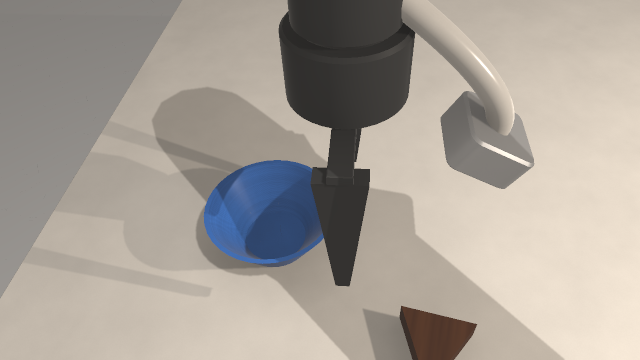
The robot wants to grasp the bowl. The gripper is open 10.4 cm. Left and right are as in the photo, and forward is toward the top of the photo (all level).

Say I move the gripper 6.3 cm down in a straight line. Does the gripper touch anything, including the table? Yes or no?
Yes
